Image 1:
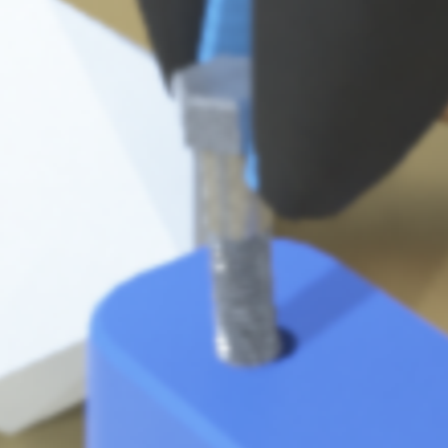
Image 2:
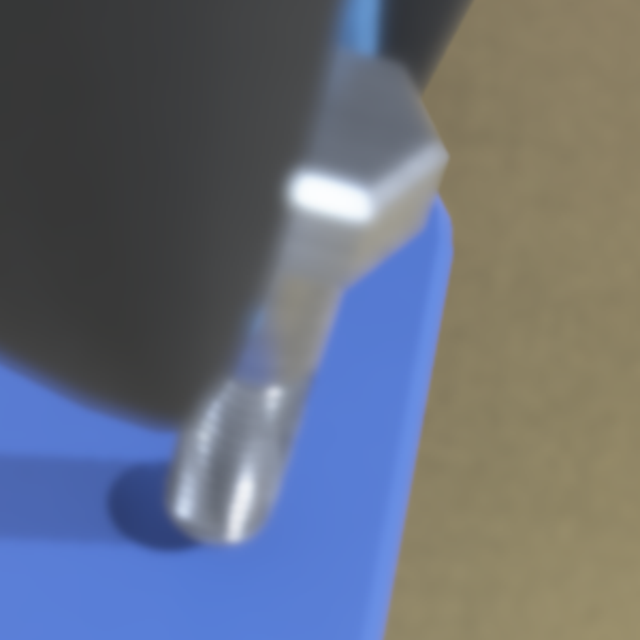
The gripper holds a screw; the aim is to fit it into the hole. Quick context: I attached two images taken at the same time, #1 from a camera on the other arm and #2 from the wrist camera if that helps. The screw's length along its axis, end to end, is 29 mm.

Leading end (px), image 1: (247, 352)
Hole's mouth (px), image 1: (264, 342)
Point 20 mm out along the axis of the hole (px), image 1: (272, 158)
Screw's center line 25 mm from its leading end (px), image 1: (231, 116)
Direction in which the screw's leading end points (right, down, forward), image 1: [0.09, 0.91, 0.39]
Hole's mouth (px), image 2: (166, 505)
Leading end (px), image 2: (217, 501)
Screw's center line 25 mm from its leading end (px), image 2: (307, 177)
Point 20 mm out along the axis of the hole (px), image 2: (204, 232)
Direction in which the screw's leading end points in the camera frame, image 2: [-0.17, 0.55, 0.82]
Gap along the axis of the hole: 0.4 mm
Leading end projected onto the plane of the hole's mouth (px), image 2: (216, 506)
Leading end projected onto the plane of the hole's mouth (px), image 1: (247, 355)
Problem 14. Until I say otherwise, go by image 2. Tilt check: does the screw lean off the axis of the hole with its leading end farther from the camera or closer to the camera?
Farther
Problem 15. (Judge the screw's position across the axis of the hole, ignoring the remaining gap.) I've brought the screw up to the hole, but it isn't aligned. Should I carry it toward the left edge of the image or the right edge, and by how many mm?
The left edge, 2.7 mm
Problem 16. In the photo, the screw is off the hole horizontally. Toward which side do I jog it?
The left side
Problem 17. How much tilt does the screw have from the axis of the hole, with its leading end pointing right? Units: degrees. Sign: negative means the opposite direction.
-3
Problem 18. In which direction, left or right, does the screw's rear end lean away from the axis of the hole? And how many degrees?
Right, 3°
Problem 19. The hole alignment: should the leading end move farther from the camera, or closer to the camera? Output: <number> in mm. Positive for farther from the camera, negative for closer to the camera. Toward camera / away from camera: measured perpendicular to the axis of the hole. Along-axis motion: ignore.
-0.5
